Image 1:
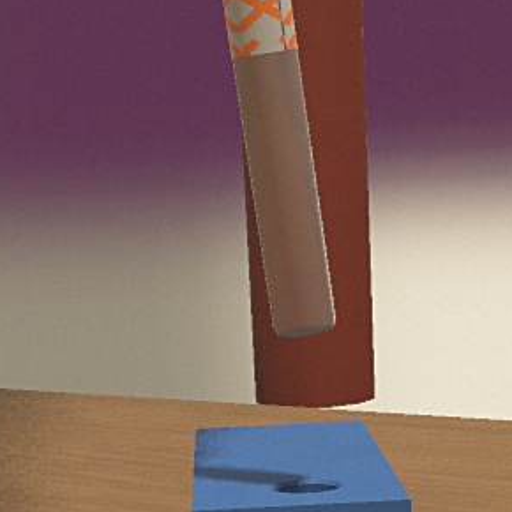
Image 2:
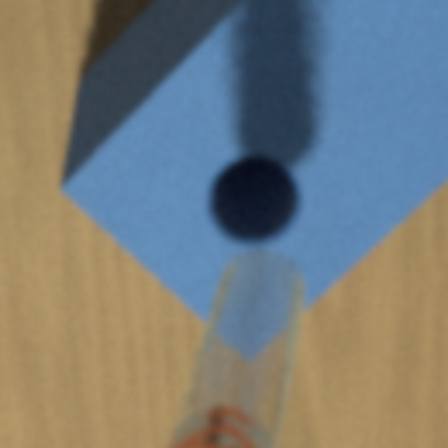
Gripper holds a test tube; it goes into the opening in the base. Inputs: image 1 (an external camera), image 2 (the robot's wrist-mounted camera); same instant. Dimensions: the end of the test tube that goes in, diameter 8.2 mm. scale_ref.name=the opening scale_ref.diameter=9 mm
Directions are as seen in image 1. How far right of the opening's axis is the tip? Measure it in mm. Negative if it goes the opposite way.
0.9
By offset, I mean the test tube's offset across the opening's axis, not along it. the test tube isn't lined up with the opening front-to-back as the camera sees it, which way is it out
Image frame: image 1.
forward, toward the camera
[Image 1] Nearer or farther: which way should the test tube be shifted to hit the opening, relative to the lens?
Farther
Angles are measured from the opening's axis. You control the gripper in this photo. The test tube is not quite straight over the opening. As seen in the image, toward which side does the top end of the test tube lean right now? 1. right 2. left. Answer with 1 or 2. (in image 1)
2
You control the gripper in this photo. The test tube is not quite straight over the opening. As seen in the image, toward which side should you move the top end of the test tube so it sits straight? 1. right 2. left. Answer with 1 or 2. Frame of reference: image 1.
1
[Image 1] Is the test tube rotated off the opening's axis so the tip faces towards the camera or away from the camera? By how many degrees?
Away, 5°
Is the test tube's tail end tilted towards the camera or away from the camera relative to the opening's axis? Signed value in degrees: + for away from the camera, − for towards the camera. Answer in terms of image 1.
-5
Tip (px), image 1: (305,330)
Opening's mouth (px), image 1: (305,486)
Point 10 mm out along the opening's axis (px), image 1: (302,412)
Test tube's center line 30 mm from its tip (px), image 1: (270,95)
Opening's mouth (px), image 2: (254,200)
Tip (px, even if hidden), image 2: (262,288)
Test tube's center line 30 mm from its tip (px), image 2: (229,427)
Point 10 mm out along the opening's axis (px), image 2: (258,234)
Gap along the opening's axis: 20.9 mm
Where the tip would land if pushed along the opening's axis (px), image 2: (253,211)
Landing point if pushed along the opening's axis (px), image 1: (312,487)
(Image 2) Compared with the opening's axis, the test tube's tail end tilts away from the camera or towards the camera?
Towards
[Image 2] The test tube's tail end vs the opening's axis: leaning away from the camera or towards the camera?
Towards
